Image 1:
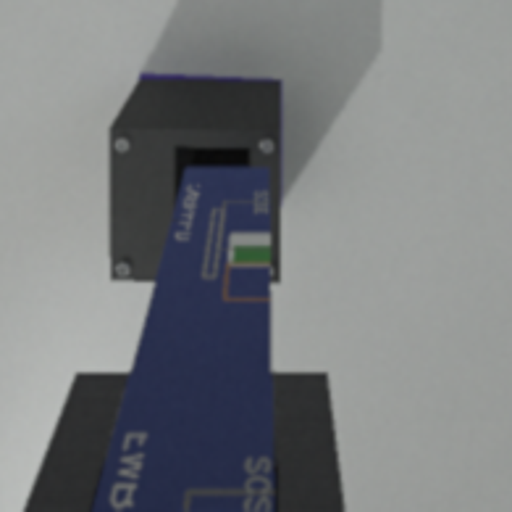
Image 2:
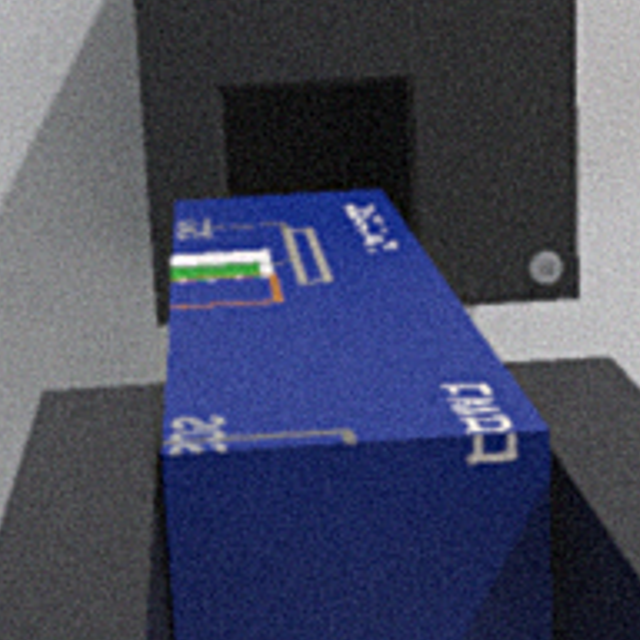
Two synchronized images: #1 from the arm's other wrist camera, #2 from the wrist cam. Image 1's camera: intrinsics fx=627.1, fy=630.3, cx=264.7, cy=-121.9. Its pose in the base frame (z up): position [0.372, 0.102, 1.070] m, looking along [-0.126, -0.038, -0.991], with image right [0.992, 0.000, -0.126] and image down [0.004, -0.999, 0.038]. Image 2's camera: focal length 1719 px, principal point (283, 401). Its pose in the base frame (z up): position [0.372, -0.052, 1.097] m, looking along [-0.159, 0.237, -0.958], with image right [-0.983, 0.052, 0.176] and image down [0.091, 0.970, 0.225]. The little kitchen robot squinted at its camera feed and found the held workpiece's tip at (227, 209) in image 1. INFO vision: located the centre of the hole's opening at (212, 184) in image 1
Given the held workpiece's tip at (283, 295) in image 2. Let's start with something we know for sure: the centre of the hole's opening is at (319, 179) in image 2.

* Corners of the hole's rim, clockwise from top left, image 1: (175, 148), (249, 148), (249, 221), (176, 220)
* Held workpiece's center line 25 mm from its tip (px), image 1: (222, 255)
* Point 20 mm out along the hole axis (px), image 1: (206, 215)
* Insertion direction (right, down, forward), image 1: [0.02, -0.04, 1.00]
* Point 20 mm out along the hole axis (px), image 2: (332, 194)
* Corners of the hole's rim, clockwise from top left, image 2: (221, 91), (408, 81), (414, 264), (232, 275)
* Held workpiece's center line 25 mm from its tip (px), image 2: (294, 340)
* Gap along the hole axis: 35.6 mm
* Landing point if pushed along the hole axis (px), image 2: (267, 255)
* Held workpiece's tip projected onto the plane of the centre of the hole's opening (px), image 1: (234, 156)

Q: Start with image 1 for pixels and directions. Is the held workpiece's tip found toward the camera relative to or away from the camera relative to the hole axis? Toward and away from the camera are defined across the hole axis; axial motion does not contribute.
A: Toward

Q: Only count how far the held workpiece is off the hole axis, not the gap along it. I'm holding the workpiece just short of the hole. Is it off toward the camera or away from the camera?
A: It's off toward the camera.

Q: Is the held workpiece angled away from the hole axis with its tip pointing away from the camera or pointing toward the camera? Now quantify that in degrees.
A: Away, 2°

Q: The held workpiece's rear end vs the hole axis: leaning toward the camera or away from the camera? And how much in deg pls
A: Toward, 2°

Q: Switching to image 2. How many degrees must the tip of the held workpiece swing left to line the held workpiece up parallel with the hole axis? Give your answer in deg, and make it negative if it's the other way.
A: 1

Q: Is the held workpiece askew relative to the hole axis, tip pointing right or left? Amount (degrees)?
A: Right, 1°
